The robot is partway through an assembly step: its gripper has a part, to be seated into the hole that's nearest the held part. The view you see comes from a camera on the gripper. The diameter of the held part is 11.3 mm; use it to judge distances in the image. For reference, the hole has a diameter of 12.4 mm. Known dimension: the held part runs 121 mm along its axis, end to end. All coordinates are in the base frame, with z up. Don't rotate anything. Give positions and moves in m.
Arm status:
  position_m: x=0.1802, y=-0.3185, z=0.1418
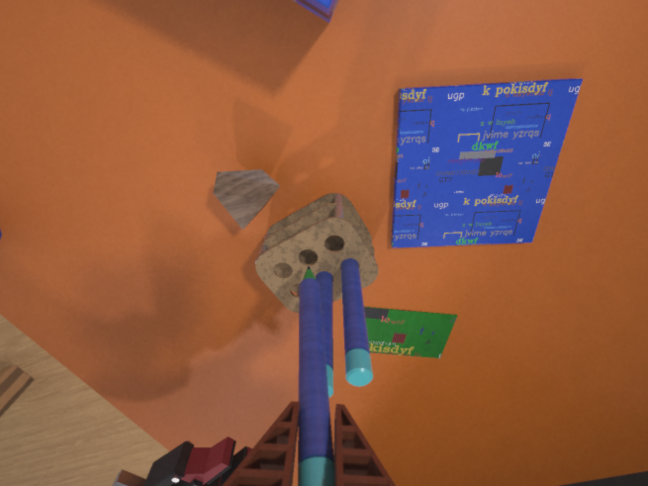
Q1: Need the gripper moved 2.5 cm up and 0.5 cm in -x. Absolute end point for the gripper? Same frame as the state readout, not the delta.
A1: x=0.1752, y=-0.3185, z=0.1668
